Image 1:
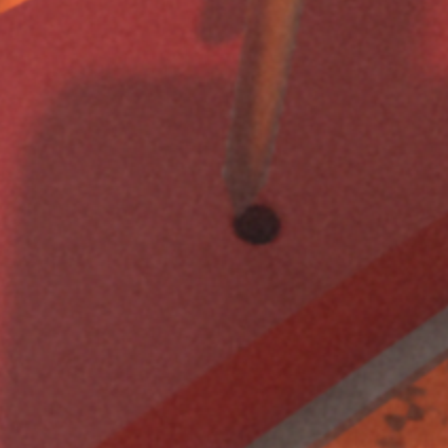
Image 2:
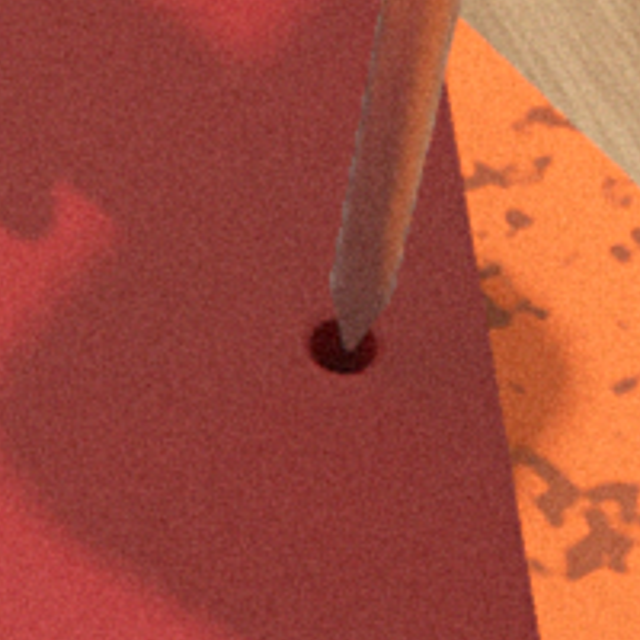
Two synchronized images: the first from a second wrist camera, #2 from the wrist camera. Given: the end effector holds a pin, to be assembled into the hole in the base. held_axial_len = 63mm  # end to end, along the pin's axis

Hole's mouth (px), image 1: (257, 221)
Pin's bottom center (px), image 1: (238, 215)
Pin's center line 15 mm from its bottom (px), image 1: (257, 103)
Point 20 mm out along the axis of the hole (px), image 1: (283, 65)
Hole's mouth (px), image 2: (344, 341)
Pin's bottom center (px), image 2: (349, 346)
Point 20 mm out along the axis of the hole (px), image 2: (378, 117)
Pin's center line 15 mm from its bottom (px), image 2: (383, 181)
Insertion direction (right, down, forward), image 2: [-0.05, 0.41, 0.91]
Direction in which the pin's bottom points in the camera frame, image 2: [-0.08, 0.41, 0.91]
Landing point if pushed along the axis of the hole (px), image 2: (345, 372)
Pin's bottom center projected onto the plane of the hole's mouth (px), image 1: (235, 233)
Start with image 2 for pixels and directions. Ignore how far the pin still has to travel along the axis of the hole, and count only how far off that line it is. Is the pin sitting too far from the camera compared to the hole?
No
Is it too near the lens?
Yes
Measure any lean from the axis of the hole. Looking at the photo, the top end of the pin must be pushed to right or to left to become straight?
left
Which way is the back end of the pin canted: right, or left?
It's canted right.
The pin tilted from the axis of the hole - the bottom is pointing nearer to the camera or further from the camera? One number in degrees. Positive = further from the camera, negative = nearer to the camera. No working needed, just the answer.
0
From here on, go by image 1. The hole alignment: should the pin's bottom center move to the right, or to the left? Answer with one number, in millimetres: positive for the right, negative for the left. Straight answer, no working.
1.9
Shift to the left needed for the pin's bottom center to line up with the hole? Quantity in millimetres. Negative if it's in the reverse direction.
-1.9
